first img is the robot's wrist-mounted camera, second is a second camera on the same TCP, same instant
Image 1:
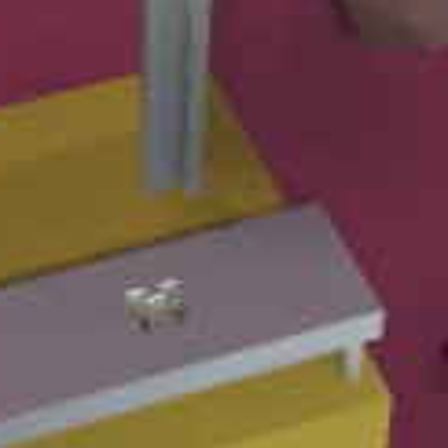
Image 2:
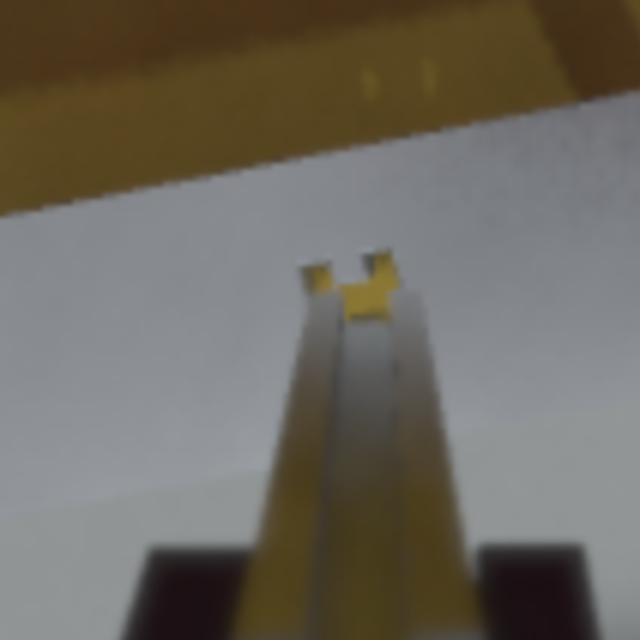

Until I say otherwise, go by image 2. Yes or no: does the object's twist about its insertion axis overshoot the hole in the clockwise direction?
Yes
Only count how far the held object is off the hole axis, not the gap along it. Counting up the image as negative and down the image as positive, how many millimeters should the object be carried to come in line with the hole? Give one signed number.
+1.2 mm
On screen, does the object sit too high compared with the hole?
Yes
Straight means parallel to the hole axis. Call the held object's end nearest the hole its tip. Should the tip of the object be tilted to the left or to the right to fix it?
The tip should be tilted to the right.
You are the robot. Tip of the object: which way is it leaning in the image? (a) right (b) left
b
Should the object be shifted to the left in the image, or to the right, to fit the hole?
It should be shifted to the left.
